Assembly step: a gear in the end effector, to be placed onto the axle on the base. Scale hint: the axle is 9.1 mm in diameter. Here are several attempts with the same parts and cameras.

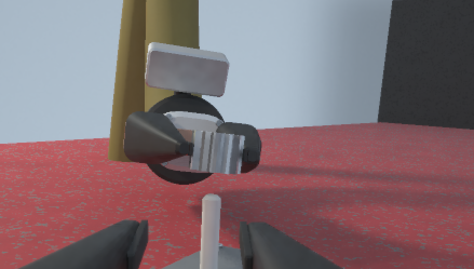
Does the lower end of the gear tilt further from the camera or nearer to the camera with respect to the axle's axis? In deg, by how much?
4.5 deg nearer
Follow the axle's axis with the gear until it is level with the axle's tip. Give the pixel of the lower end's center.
[213, 196]
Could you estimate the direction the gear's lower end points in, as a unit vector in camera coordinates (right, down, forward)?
[-0.11, 0.98, 0.18]

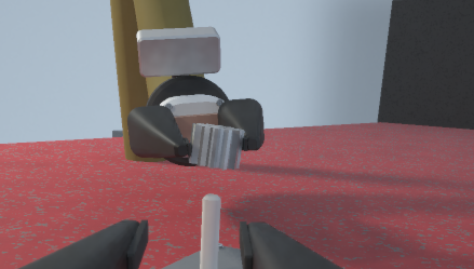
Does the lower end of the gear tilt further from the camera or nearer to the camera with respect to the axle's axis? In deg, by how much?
0.2 deg nearer
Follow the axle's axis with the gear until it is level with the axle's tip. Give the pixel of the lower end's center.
[212, 195]
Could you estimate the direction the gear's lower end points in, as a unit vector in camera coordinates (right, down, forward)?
[-0.14, 0.96, 0.26]

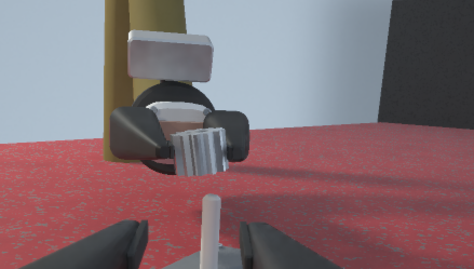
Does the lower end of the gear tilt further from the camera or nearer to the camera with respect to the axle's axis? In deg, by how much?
1.2 deg further
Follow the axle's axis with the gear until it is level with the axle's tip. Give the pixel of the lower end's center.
[200, 199]
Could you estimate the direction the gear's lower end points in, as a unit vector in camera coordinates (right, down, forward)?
[0.11, 0.95, 0.28]

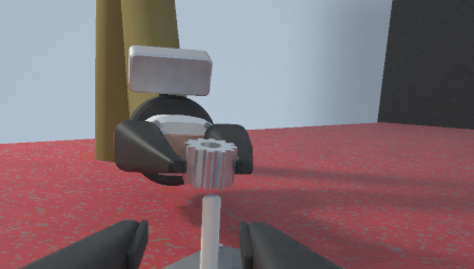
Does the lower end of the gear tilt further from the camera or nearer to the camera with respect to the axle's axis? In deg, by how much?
8.4 deg further
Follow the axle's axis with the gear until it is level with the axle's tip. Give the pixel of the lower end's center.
[207, 195]
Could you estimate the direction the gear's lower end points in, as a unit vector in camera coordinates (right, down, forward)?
[-0.08, 0.91, 0.40]

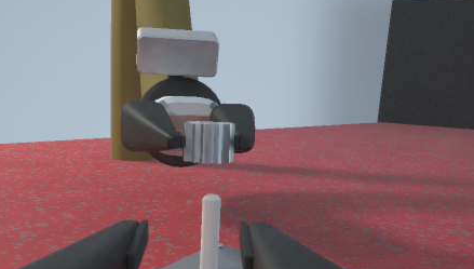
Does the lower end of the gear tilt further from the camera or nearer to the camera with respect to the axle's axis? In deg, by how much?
0.6 deg nearer
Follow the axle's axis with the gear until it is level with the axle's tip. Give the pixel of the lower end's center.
[206, 193]
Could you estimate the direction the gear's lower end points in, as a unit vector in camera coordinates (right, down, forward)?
[-0.03, 0.97, 0.25]

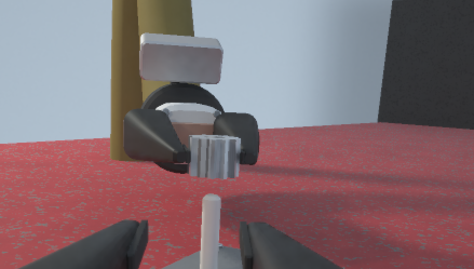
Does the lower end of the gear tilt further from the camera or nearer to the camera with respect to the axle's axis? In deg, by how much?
0.0 deg
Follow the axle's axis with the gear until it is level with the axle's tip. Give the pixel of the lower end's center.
[212, 195]
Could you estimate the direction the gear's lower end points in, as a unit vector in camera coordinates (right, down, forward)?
[-0.05, 0.96, 0.26]

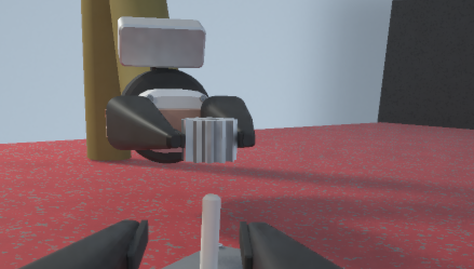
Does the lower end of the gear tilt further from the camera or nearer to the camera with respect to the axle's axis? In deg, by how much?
0.6 deg further
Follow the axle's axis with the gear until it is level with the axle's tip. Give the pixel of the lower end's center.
[207, 200]
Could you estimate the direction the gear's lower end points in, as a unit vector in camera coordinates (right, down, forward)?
[-0.01, 0.96, 0.27]

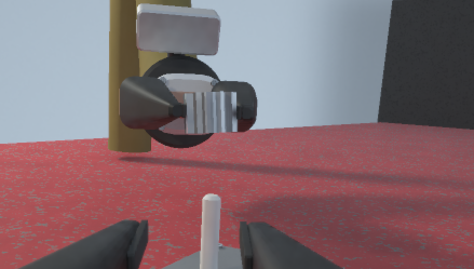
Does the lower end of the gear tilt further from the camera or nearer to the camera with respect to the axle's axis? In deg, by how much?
3.8 deg nearer
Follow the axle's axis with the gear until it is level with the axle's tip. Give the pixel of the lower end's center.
[208, 195]
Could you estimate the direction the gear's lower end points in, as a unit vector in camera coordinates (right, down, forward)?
[0.04, 0.98, 0.20]
